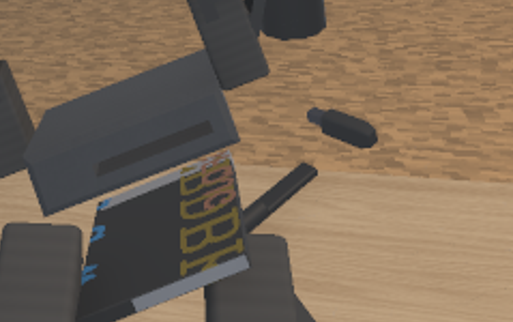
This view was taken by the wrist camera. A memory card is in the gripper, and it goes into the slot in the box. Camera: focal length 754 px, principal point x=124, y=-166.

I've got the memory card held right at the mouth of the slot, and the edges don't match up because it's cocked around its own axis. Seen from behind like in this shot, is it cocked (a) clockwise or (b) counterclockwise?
b
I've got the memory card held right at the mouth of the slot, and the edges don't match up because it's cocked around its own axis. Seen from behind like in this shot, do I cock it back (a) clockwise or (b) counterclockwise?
a
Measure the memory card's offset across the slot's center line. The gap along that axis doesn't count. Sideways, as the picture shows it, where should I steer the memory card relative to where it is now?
Further left
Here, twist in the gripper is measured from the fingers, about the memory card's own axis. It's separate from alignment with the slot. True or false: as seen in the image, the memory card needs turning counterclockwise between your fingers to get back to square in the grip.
False
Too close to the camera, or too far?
Too close.
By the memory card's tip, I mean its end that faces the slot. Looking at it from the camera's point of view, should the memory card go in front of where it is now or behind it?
behind
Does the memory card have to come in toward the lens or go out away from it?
out
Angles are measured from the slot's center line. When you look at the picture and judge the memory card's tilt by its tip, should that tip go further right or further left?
The tip should go further left.
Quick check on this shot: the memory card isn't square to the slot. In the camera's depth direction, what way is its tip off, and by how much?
Toward the camera, 4.1°
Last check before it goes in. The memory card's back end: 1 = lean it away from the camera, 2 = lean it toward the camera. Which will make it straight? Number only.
2
